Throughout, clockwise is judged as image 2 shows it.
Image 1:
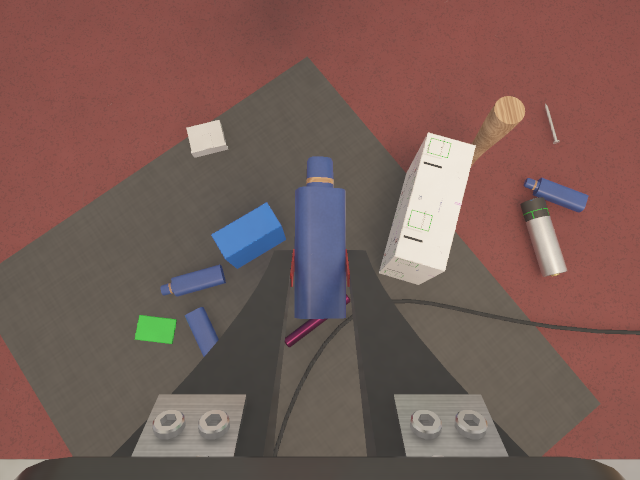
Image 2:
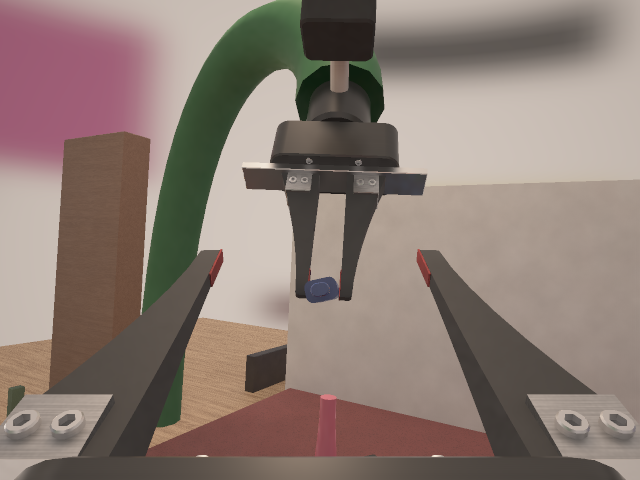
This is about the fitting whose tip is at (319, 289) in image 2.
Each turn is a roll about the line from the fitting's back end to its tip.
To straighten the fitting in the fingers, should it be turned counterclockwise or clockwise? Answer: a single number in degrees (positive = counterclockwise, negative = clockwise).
-15
